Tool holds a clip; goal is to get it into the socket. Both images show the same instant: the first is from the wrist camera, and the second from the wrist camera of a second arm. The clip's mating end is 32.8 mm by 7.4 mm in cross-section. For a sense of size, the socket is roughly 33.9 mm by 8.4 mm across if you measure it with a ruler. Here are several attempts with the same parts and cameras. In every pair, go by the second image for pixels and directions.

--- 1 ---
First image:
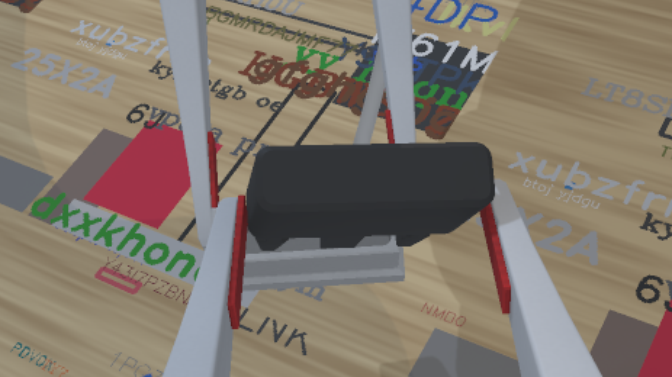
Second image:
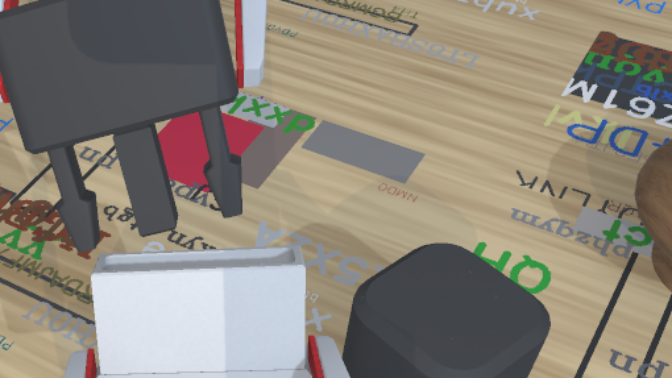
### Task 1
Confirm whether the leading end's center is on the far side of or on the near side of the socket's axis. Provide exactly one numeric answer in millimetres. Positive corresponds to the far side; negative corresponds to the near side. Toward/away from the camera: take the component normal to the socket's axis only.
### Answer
2.0
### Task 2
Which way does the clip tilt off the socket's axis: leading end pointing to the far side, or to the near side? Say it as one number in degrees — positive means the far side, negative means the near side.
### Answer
-1
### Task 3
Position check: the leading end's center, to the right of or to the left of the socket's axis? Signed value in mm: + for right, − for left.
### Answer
-6.3

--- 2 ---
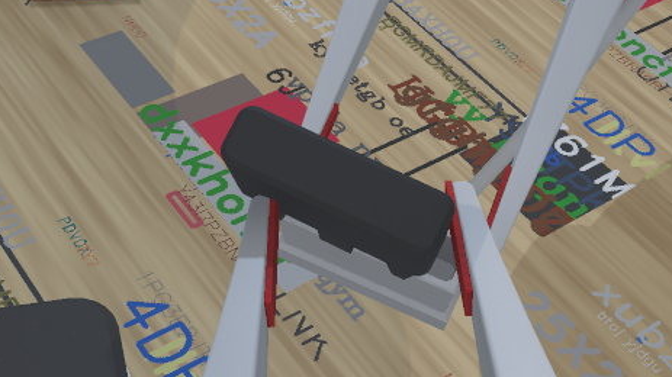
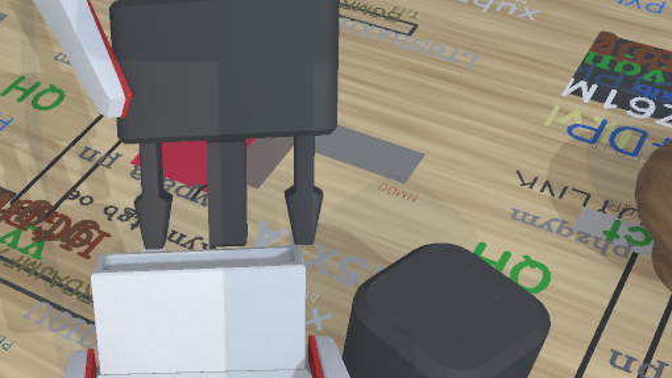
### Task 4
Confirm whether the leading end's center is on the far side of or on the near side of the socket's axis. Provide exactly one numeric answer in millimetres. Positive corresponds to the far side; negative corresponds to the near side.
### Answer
3.2
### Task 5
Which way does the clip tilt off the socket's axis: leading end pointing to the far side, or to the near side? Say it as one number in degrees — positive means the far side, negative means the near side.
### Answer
-4
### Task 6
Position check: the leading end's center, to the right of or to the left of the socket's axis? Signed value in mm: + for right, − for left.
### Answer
5.6

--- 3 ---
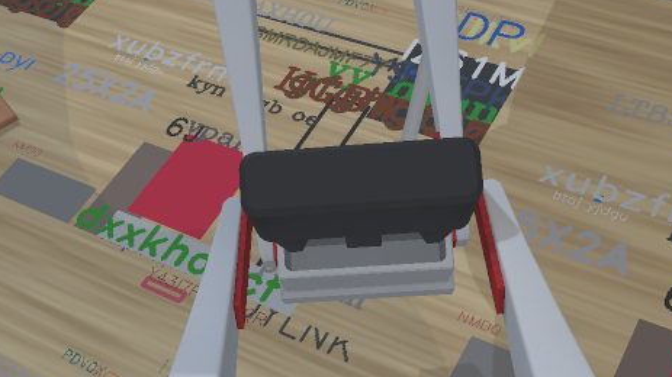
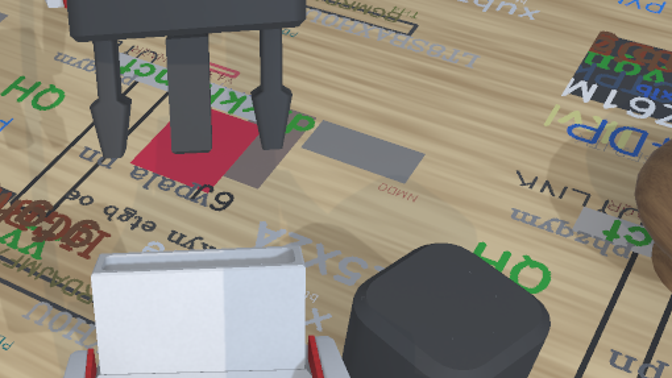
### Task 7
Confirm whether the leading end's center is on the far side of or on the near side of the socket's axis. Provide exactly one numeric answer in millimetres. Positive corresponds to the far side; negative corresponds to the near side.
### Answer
0.0
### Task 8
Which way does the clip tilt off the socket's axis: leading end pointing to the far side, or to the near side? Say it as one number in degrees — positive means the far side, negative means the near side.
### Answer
0
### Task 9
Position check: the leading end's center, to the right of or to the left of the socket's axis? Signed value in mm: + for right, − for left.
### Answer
0.0

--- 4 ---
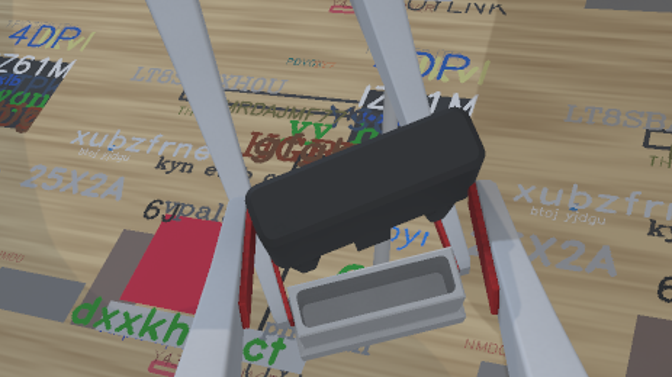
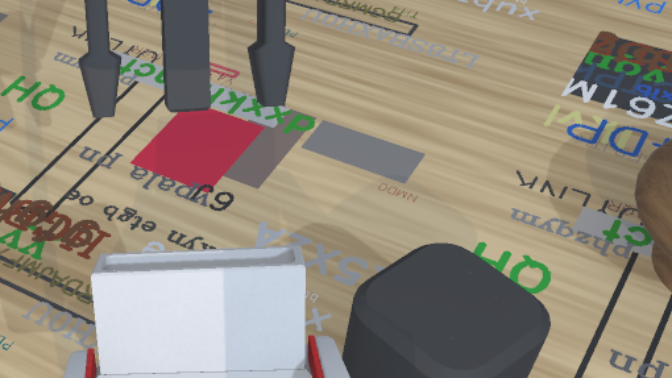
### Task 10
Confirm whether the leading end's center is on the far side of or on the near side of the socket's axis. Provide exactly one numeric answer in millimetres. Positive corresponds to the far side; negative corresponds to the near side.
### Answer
-7.5
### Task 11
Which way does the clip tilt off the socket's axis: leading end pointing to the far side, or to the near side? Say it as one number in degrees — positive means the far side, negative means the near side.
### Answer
-2
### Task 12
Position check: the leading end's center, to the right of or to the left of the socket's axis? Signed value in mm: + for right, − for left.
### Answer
-0.5

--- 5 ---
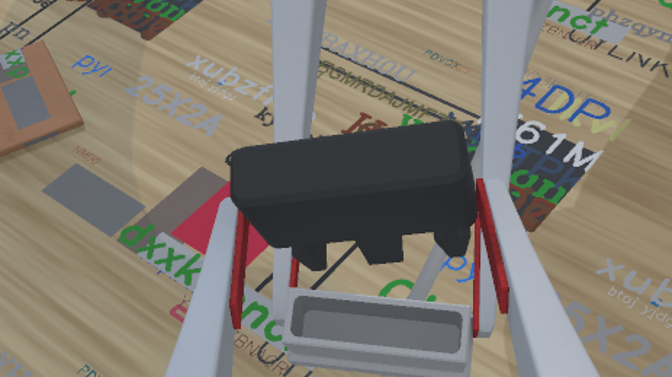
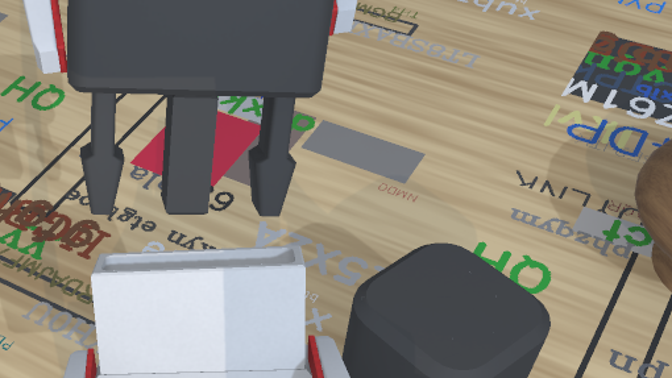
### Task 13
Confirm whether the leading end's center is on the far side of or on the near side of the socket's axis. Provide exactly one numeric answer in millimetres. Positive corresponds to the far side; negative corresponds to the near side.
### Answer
-13.2
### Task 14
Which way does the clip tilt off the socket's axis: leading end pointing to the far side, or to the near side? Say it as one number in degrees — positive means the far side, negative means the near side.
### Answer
5
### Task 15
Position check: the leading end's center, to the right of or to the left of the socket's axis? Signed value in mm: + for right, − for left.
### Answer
-1.9

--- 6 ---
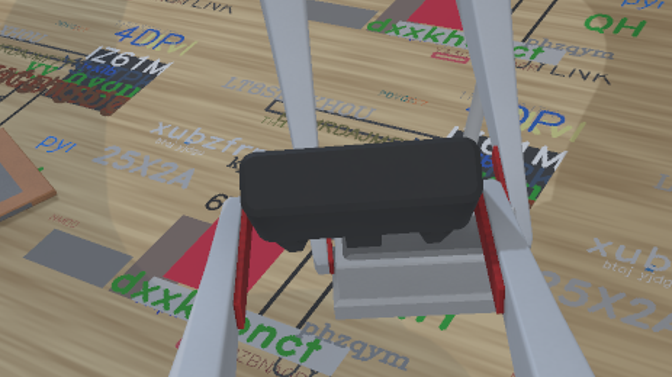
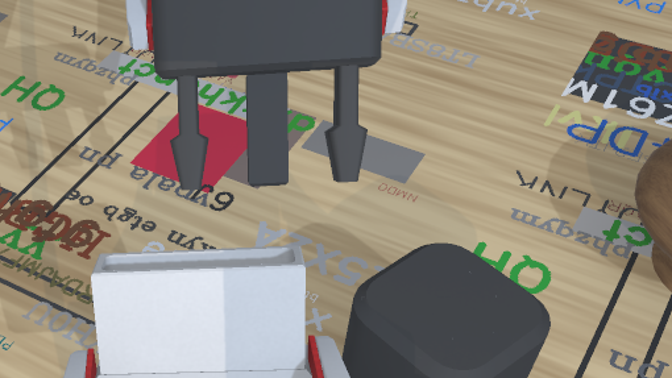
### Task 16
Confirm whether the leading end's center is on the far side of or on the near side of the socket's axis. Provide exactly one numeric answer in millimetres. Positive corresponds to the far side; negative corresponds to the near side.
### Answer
2.3
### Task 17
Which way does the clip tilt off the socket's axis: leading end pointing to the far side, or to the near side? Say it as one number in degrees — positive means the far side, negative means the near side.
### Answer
-11
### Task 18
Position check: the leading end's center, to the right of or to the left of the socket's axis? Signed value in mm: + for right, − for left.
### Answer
12.5
